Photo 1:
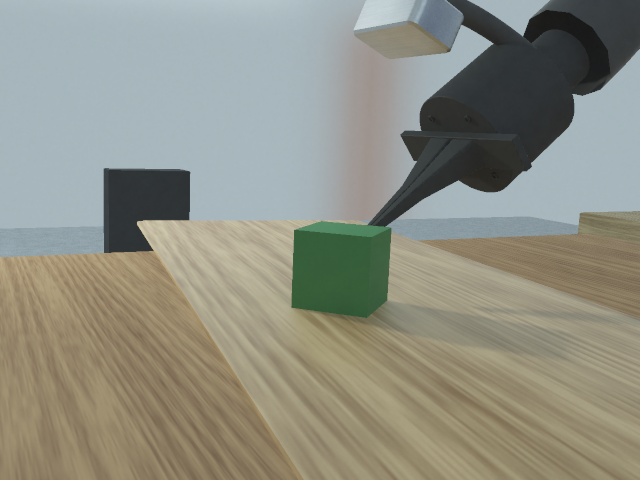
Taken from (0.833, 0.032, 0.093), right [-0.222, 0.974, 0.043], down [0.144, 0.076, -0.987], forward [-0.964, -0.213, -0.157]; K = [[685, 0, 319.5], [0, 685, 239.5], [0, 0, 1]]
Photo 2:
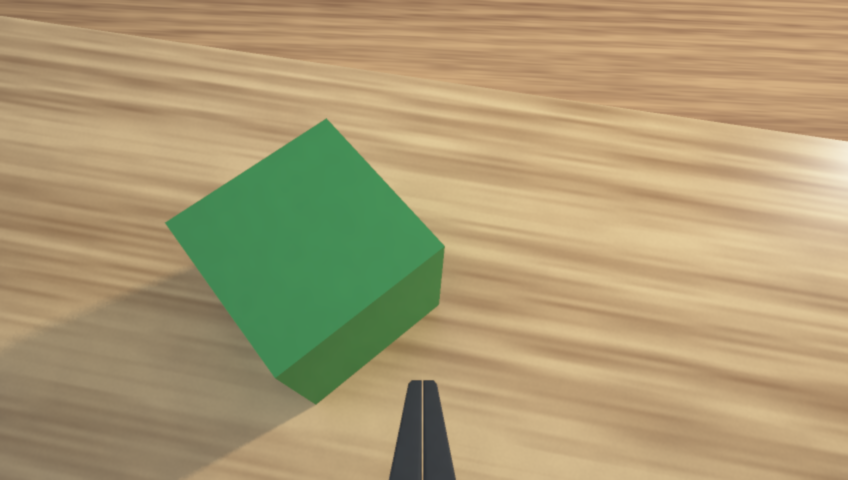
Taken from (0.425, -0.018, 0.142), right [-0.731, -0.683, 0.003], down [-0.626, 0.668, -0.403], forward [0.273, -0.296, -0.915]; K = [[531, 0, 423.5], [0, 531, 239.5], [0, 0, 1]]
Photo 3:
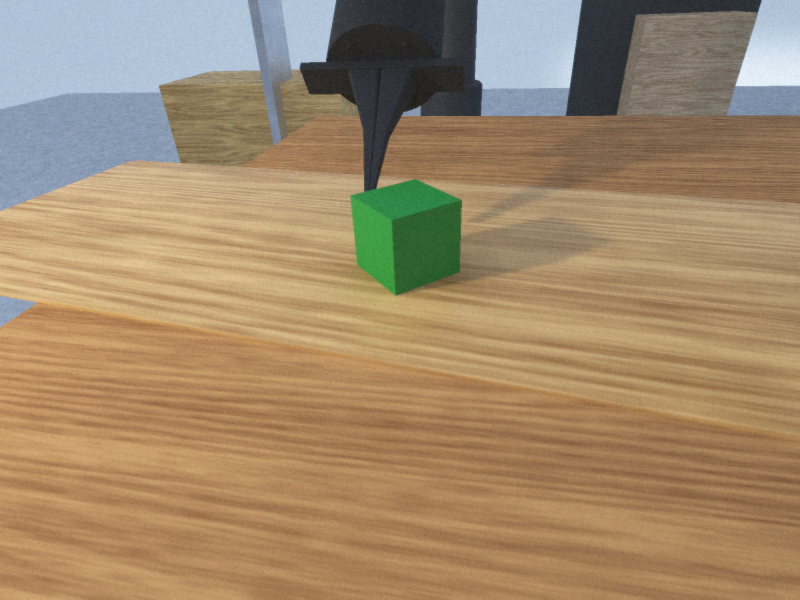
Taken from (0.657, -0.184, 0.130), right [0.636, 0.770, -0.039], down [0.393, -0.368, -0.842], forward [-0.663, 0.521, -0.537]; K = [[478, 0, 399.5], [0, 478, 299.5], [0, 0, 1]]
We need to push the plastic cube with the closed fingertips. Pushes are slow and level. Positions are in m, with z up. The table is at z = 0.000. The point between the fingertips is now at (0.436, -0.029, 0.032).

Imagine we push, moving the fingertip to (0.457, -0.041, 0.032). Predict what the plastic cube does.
It slides, and turns counterclockwise by about 10° (seen from above).

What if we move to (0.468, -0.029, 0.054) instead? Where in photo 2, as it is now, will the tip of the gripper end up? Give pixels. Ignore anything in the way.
(294, 244)

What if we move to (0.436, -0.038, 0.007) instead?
(446, 374)

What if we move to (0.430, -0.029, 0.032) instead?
(444, 406)

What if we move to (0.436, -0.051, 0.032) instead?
(490, 311)
